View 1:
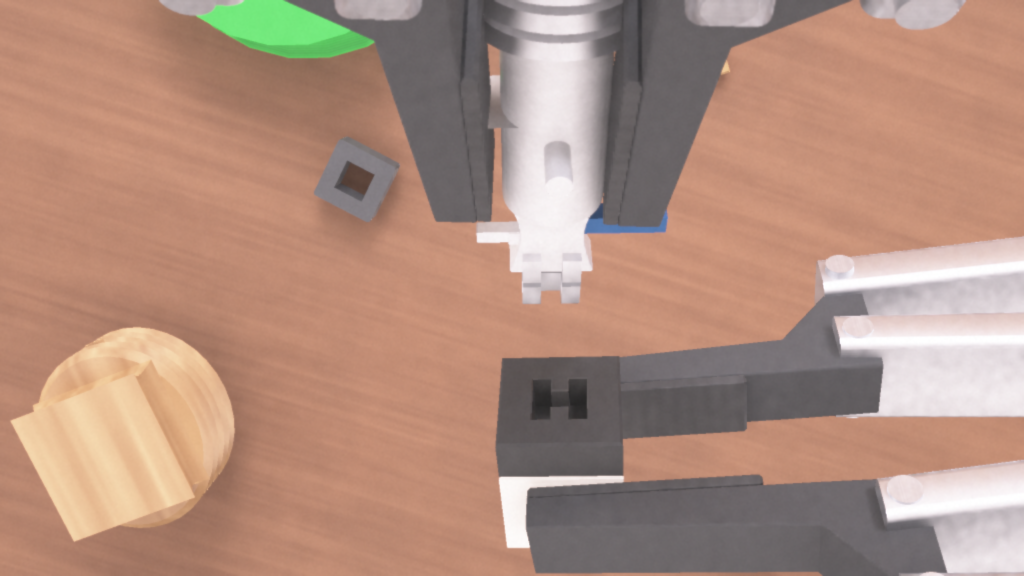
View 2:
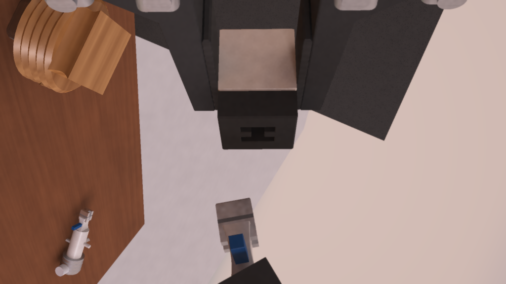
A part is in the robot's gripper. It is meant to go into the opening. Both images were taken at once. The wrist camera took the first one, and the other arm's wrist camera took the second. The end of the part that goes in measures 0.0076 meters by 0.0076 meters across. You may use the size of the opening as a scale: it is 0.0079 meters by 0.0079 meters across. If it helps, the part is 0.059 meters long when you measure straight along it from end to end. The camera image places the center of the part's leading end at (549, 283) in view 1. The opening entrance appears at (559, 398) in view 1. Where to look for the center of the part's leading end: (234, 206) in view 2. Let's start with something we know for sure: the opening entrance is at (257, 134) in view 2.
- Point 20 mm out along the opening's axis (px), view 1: (553, 292)
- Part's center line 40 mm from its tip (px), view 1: (557, 43)
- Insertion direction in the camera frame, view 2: [-0.01, -0.91, 0.41]
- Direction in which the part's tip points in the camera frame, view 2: [-0.16, -0.87, 0.47]
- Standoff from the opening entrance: 17.2 mm
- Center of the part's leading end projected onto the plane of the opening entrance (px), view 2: (235, 136)
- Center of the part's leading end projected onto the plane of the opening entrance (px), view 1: (555, 372)

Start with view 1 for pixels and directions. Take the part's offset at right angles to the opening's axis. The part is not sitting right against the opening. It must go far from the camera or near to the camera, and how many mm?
Near to the camera, by 5.3 mm.

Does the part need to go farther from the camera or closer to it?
Closer to the camera, by 5.3 mm.

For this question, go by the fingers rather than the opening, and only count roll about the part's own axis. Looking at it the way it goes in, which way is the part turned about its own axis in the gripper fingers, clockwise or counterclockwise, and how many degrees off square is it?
3° counterclockwise

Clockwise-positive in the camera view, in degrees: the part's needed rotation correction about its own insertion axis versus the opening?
3°

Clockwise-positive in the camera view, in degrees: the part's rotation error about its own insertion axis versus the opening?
-3°

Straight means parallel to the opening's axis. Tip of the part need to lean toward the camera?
Yes

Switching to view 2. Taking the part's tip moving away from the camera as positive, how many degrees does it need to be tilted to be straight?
-4°

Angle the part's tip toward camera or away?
toward

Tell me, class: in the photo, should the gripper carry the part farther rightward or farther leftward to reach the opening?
It should carry it farther rightward.

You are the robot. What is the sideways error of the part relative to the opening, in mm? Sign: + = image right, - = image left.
-5.2 mm

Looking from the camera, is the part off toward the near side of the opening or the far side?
Far side

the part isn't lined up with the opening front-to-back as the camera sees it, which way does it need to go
forward, toward the camera
